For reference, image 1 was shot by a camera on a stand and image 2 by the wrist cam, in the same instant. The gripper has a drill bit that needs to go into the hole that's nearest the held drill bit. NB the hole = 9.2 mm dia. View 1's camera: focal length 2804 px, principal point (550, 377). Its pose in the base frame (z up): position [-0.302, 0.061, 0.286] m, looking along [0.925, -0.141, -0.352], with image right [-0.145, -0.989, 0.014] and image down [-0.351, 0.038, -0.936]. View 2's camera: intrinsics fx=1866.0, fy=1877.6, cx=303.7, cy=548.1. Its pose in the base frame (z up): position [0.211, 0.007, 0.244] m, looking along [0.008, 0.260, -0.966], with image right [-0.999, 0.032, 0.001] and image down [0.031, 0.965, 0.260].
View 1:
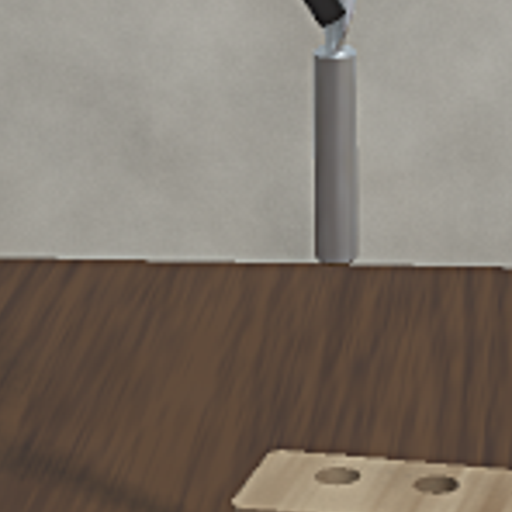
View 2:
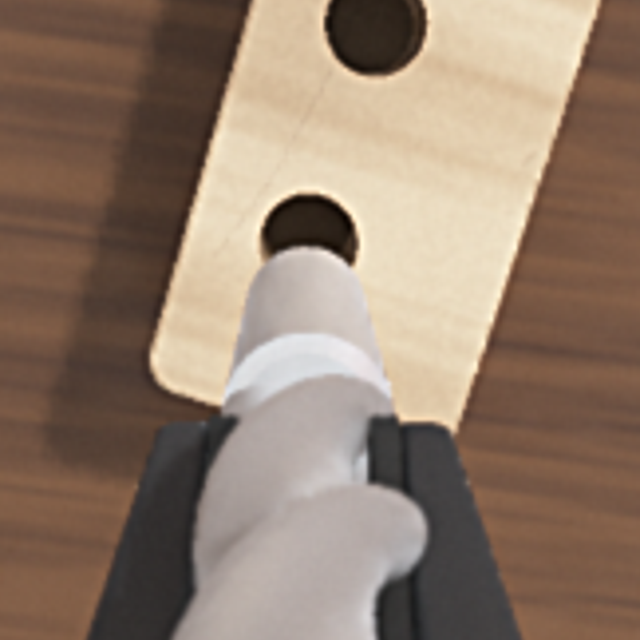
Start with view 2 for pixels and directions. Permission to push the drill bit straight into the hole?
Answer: Yes. It's lined up and straight, so guide it straight in.
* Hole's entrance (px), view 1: (337, 476)
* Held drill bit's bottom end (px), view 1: (336, 260)
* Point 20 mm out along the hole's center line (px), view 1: (336, 381)
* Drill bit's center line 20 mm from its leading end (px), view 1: (335, 160)
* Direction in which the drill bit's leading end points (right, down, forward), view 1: [-0.02, 0.94, 0.35]
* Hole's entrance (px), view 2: (308, 243)
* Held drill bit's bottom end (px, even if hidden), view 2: (305, 307)
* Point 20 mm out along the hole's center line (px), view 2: (309, 269)
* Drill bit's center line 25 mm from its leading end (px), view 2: (306, 365)
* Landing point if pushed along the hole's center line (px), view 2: (304, 240)
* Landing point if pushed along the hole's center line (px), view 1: (339, 475)
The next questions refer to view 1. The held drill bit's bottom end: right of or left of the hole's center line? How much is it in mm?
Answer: Right, 0.3 mm
